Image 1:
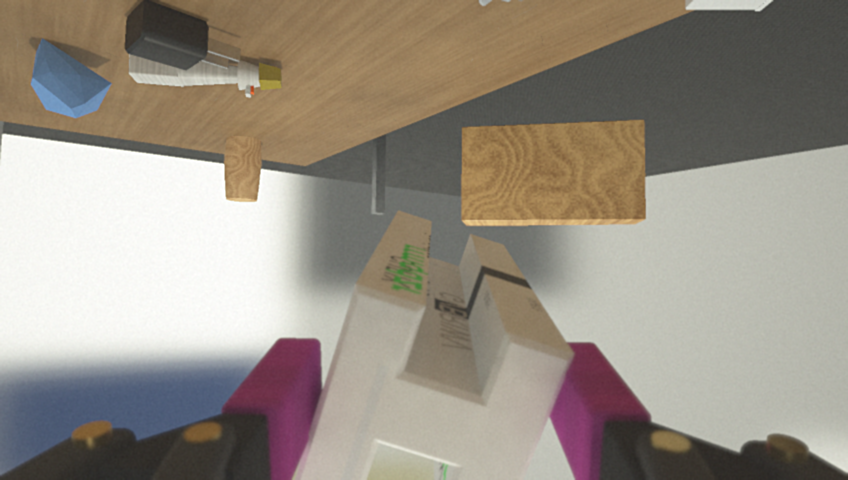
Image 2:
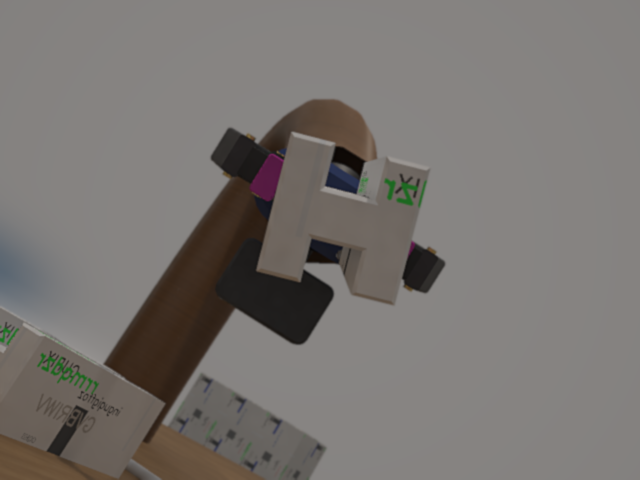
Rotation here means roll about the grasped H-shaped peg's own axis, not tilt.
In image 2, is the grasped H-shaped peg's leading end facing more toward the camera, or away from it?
toward
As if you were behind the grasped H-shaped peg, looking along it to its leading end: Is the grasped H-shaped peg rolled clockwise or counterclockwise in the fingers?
clockwise
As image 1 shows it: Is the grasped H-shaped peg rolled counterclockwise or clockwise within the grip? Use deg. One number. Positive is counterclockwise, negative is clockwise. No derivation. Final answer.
-17.7
